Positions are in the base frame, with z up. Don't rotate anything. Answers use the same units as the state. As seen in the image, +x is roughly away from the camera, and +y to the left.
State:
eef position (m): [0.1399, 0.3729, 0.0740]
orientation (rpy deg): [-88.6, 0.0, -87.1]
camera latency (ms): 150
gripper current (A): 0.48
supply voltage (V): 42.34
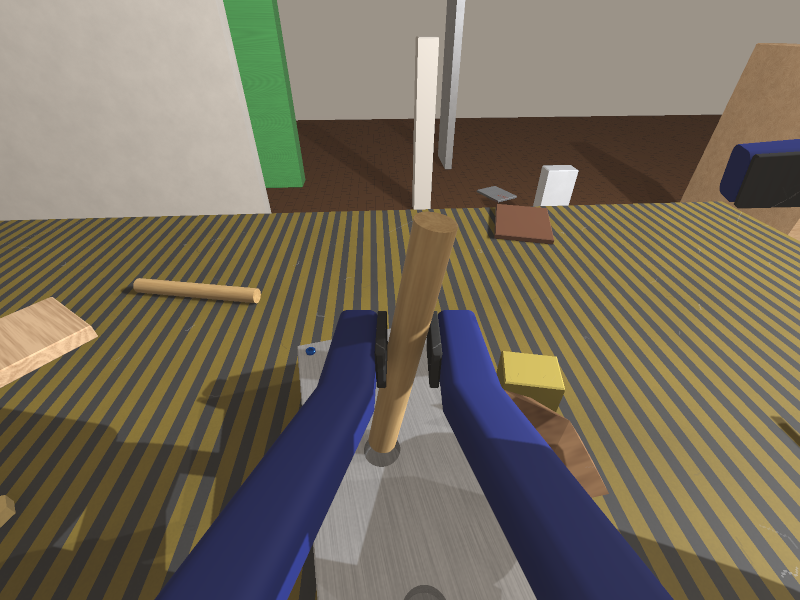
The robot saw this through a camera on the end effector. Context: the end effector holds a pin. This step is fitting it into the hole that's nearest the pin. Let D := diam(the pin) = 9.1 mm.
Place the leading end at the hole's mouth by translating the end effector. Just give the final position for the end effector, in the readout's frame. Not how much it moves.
[0.1377, 0.3728, 0.0722]
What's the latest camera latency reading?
150 ms
